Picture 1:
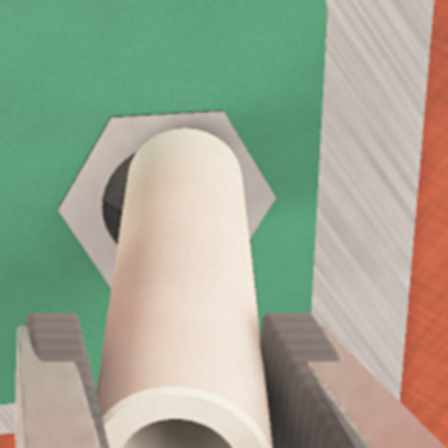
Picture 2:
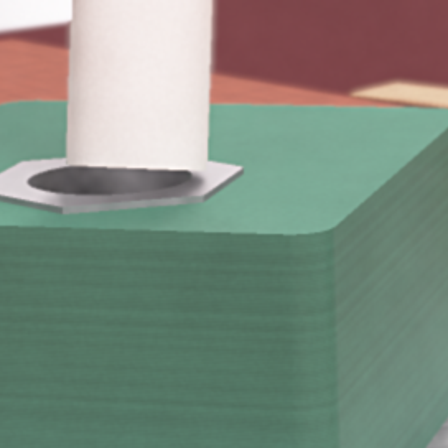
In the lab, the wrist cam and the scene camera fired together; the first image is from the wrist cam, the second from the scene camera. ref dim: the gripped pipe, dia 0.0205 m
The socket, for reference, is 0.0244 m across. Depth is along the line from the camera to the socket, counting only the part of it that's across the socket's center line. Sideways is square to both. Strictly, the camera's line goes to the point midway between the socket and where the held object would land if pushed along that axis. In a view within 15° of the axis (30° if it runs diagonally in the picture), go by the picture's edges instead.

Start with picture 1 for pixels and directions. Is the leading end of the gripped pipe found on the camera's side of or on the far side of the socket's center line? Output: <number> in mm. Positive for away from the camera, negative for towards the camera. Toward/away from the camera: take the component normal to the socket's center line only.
-3.5
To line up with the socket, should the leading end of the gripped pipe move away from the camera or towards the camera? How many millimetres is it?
3.5 mm away
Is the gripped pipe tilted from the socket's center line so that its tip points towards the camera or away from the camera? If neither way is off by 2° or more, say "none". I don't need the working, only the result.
Away
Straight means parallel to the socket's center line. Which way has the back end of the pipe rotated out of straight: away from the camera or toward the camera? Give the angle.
Toward the camera, 6°
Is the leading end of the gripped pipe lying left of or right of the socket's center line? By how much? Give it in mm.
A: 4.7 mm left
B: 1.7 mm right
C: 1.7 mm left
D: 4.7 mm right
D
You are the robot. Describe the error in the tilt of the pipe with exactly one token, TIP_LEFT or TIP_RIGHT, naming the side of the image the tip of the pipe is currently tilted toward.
TIP_RIGHT
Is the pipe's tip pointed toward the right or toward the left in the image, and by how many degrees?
Toward the right, 10°
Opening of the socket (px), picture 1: (166, 204)
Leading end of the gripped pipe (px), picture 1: (184, 181)
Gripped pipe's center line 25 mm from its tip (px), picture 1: (183, 235)
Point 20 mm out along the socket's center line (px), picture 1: (188, 248)
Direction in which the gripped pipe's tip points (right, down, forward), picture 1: [0.20, -0.33, 0.92]
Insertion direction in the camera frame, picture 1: [0.00, -0.34, 0.94]
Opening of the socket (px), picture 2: (109, 177)
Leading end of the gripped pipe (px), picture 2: (136, 167)
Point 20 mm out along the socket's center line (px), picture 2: (102, 43)
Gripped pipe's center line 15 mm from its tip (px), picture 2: (139, 64)
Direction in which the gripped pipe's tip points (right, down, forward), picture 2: [-0.04, 1.00, 0.09]
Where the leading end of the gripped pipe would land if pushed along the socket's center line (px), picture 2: (137, 182)
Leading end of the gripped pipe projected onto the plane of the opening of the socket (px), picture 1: (181, 177)
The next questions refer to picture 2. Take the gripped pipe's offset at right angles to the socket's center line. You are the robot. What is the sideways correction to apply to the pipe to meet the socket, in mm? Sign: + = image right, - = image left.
-4.0 mm
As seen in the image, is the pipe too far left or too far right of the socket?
Too far right
